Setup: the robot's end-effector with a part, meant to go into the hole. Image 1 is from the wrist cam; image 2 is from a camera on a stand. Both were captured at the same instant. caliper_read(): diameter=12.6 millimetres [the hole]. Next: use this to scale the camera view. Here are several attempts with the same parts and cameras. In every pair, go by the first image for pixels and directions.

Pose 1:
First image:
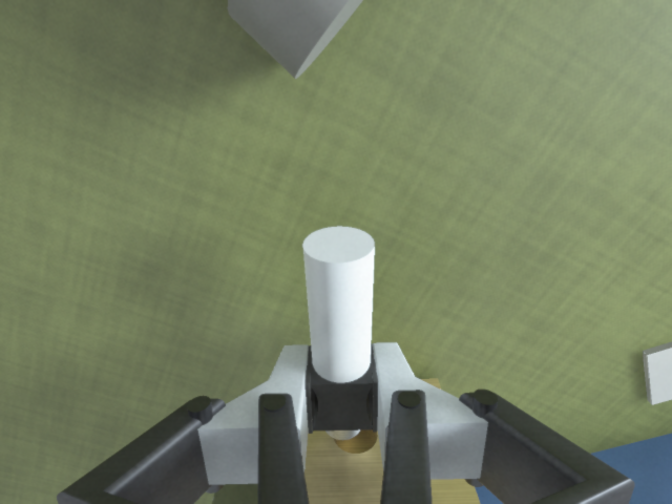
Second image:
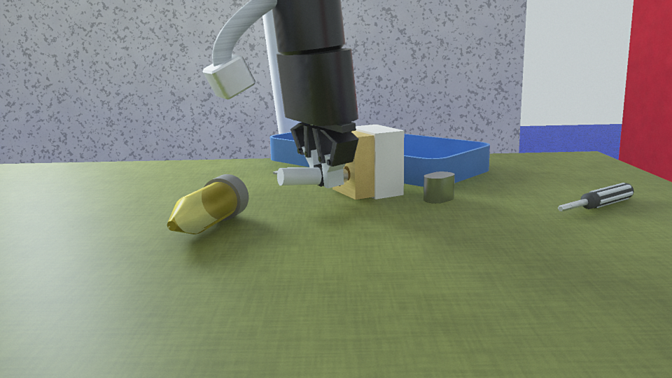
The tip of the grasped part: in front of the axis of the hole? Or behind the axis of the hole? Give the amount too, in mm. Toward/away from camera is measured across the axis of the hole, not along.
Behind, 0.9 mm
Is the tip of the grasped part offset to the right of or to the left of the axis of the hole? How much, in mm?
Left, 3.5 mm
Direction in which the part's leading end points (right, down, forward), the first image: [0.02, 0.85, 0.53]
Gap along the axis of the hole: 3.2 mm

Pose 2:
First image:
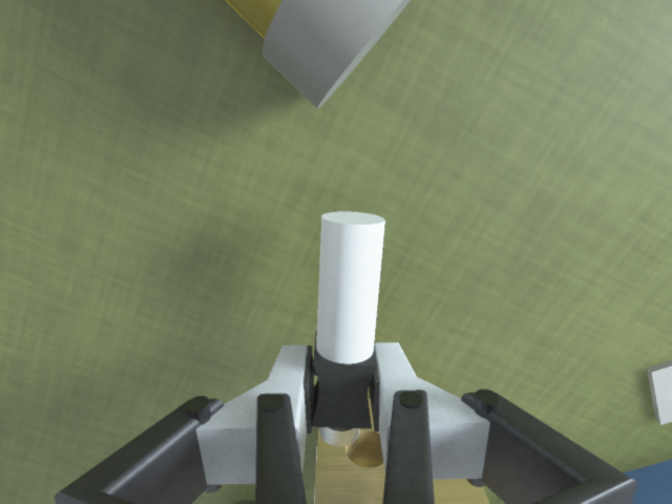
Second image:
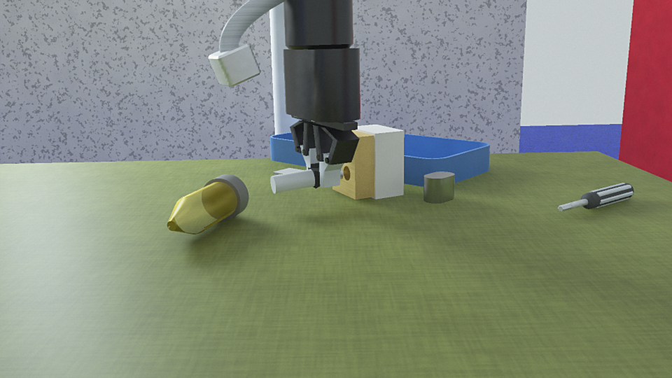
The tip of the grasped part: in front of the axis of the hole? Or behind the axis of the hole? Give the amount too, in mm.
In front, 3.3 mm
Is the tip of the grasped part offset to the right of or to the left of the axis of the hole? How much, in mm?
Left, 7.8 mm
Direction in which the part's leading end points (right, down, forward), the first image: [-0.05, 0.96, 0.29]
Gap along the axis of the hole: 9.7 mm

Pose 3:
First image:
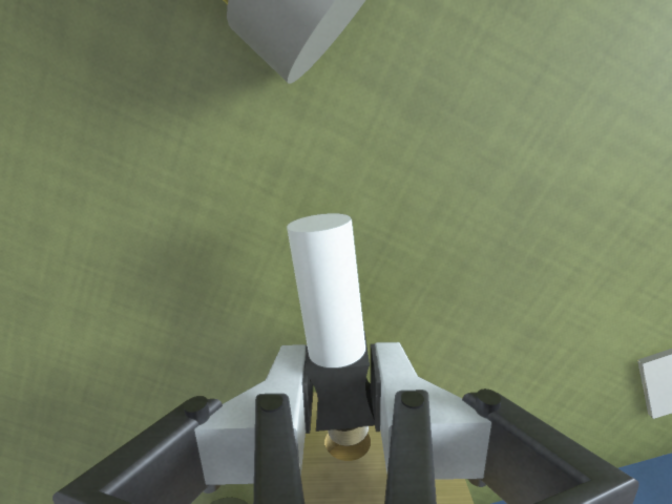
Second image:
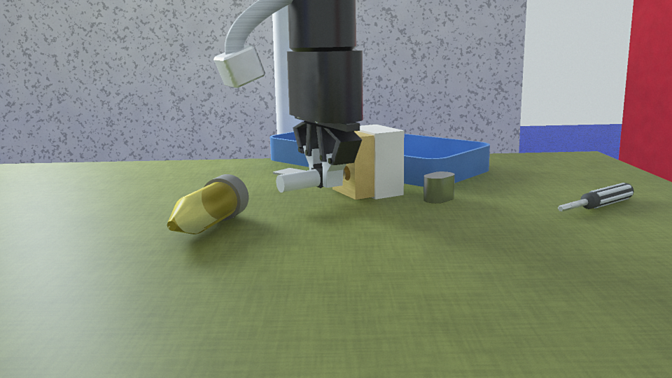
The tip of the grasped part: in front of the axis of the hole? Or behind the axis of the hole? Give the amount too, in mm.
In front, 0.3 mm
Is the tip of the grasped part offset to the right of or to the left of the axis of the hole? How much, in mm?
Right, 0.2 mm
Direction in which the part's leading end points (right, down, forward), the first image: [0.12, 0.93, 0.33]
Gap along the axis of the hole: 4.4 mm
